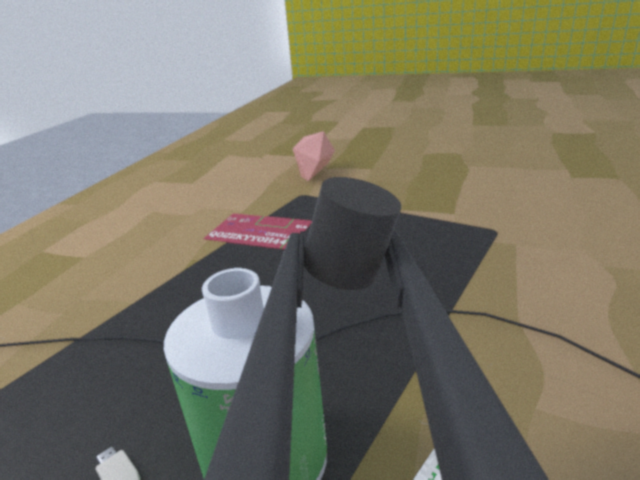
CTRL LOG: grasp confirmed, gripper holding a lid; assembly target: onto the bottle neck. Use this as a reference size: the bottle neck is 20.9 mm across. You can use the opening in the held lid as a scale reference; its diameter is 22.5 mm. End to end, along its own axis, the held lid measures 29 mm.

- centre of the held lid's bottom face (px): [339, 267]
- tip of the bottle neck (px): [230, 283]
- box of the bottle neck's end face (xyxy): [203, 268, 257, 299]
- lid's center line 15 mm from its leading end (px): [350, 231]
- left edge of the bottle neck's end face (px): [203, 286]
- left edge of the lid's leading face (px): [302, 262]
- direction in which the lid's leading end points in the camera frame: [-0.24, 0.84, 0.48]
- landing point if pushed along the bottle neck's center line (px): [339, 280]
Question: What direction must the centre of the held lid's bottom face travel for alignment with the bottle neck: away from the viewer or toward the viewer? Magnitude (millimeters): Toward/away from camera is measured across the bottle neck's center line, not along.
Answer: away, 8.6 mm
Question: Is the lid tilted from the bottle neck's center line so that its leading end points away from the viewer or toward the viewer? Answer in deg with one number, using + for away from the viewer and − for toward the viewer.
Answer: 4
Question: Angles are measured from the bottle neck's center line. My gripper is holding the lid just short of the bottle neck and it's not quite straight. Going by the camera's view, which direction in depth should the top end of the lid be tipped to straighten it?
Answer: Away from the camera
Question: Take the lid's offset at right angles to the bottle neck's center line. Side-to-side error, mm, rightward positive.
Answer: 39.5 mm
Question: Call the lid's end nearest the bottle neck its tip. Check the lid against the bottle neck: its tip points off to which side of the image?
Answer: Left
